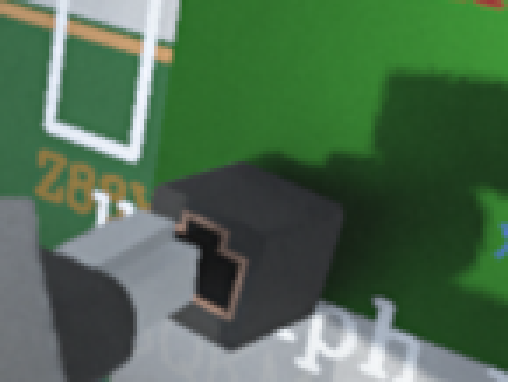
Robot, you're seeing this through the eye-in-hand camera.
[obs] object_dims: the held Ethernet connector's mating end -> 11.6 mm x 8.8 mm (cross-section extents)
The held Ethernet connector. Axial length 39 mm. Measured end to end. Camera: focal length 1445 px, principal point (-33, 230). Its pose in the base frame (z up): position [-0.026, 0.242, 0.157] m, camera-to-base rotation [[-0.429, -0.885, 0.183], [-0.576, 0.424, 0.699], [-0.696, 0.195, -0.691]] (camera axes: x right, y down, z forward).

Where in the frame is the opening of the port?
(195, 267)
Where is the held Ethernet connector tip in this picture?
(154, 257)
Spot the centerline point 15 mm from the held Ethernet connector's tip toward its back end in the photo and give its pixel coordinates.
(74, 304)
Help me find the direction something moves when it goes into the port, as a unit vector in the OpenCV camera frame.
[0.70, -0.19, 0.69]
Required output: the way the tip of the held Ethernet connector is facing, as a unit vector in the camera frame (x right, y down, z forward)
[0.67, -0.33, 0.67]
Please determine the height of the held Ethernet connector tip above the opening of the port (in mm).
9.4 mm
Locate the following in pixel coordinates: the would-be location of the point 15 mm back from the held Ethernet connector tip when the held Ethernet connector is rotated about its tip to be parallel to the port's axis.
(70, 286)
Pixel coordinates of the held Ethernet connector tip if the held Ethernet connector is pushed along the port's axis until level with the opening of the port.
(202, 241)
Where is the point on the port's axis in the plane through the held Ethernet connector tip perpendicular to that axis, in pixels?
(147, 284)
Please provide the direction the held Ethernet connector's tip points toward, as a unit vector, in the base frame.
[0.13, -0.05, -0.99]
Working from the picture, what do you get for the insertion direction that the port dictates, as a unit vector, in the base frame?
[0.00, 0.00, -1.00]
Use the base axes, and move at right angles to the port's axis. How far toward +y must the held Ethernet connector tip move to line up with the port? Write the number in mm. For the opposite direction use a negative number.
2.8
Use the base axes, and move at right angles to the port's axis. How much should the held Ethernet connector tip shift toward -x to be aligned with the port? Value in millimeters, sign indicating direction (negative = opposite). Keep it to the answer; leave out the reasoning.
2.3
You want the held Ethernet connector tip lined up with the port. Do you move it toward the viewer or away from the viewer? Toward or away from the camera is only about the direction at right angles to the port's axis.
away
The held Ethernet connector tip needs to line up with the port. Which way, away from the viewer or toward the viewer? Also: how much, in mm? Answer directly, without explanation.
away, 2.4 mm
